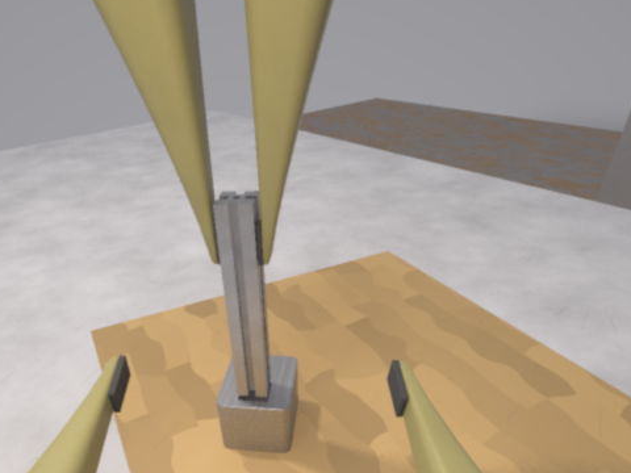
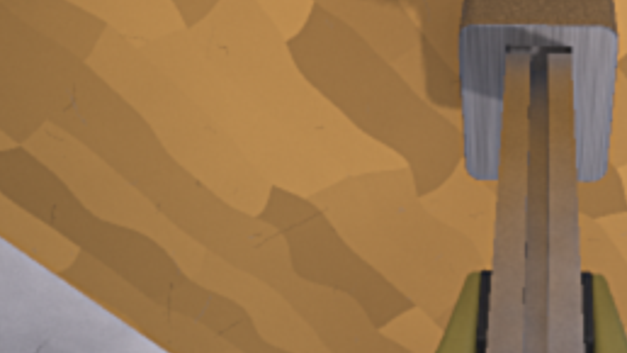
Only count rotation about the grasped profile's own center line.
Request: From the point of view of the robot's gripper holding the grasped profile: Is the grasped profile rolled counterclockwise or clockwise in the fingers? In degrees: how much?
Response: 0°
